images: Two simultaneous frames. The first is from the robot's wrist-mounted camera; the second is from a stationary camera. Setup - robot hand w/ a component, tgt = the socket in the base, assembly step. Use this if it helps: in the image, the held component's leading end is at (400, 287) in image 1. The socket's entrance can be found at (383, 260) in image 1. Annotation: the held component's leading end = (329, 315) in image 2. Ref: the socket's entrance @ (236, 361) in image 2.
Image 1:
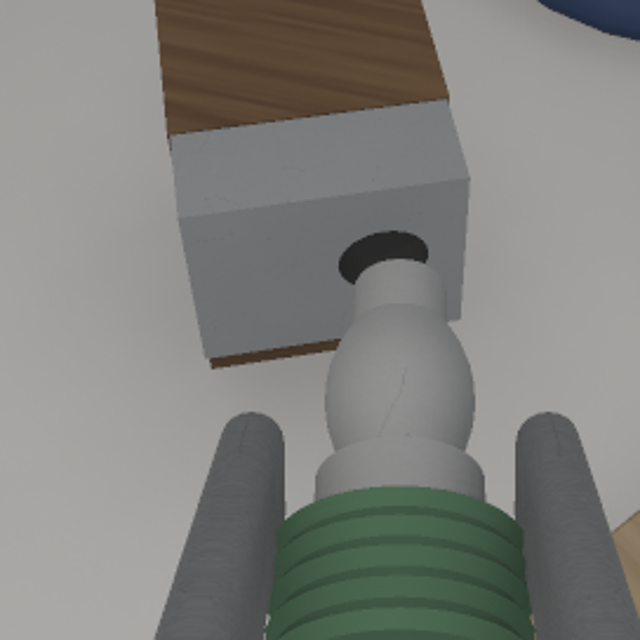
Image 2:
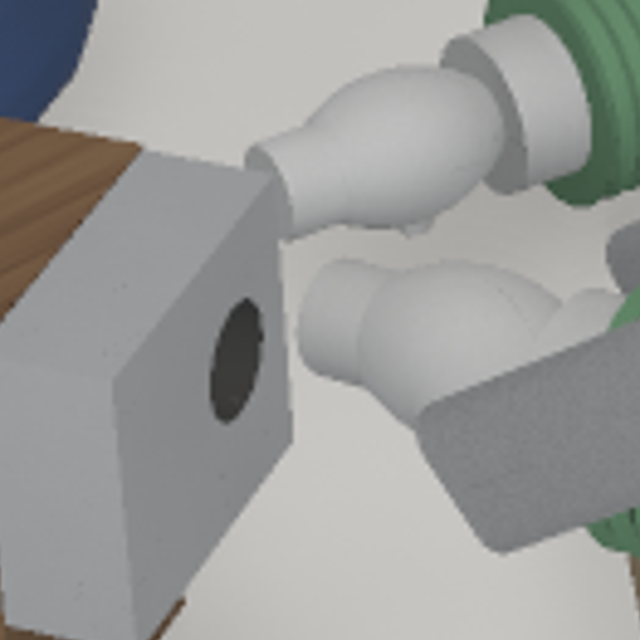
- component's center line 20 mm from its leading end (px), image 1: (400, 409)
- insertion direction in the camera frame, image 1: [-0.18, -0.74, 0.65]
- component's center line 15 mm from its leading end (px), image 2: (447, 349)
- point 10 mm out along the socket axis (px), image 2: (321, 378)
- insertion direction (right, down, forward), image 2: [-0.89, -0.16, 0.43]
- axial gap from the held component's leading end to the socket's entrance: 11 mm
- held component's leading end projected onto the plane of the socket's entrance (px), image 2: (232, 295)
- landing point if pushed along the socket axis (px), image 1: (385, 225)
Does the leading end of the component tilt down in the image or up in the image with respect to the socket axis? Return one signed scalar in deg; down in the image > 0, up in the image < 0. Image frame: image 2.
-4
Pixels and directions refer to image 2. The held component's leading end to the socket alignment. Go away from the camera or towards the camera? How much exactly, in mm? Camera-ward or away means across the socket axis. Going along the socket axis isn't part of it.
5 mm away
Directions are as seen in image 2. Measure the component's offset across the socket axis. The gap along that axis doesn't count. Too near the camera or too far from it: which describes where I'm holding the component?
Too near the camera.
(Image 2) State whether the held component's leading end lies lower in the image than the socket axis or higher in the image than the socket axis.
higher
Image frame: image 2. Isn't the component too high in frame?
Yes
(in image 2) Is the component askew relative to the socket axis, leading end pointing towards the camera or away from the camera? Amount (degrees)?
10° away
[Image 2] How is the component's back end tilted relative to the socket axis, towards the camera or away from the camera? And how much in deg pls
10° towards
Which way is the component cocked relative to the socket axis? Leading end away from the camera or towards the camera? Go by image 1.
away
